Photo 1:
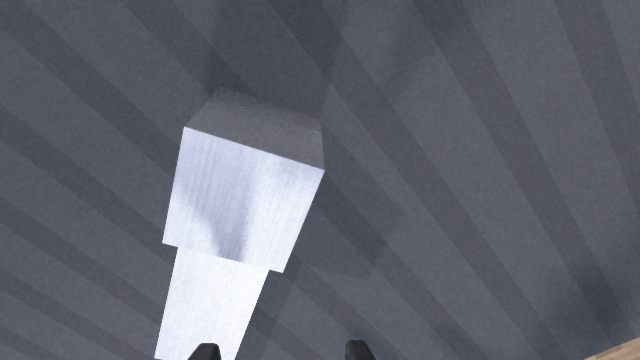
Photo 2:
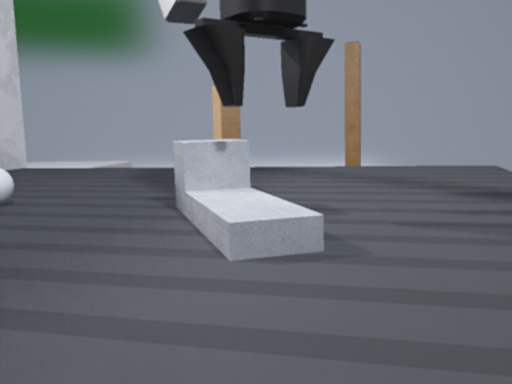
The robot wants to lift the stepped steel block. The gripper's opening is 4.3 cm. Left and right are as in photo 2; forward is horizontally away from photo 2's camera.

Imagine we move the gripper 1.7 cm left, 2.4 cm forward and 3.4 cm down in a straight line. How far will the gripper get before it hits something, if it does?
About 2.8 cm
